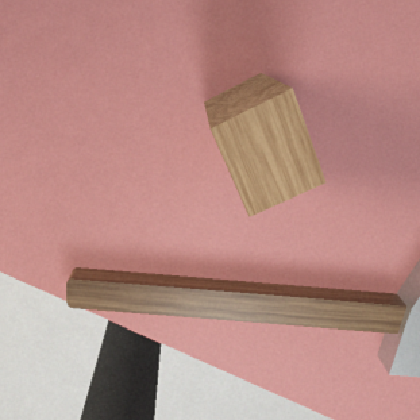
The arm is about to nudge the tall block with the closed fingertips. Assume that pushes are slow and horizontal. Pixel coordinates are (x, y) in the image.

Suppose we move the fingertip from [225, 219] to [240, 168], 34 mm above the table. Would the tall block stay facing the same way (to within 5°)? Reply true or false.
true

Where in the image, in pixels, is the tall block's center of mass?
[255, 136]

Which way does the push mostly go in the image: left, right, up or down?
up
